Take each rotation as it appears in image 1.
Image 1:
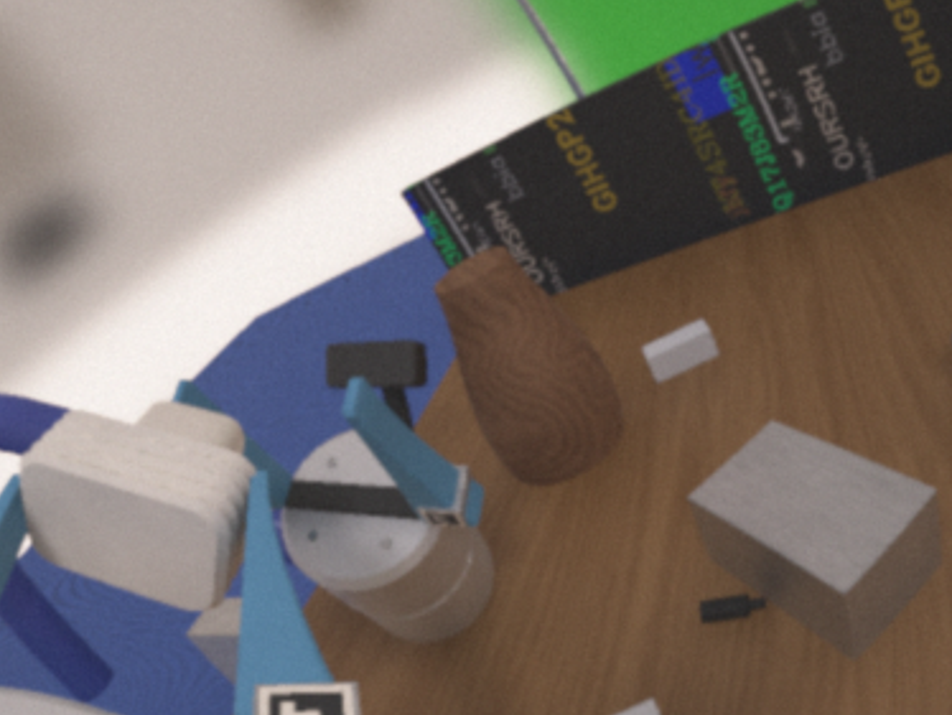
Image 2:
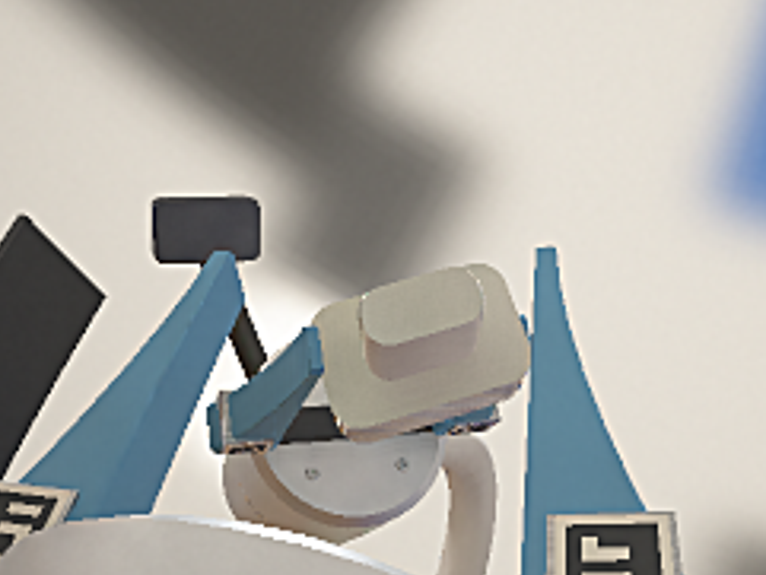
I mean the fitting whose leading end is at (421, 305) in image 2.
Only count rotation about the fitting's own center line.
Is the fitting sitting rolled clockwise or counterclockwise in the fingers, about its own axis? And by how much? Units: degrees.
8° clockwise
